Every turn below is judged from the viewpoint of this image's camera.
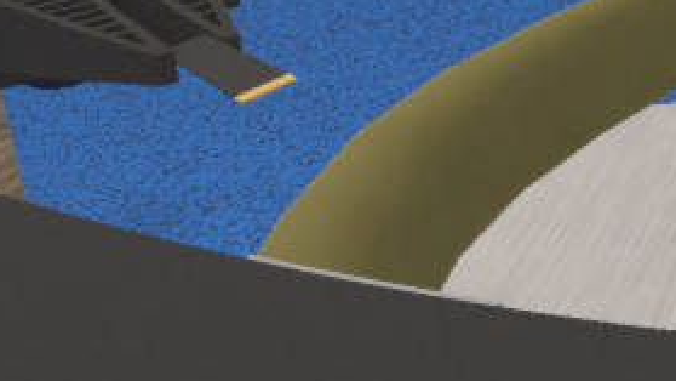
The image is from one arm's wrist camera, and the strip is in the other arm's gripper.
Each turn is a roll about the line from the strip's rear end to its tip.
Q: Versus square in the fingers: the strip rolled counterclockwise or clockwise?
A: counterclockwise

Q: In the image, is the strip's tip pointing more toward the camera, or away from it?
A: toward
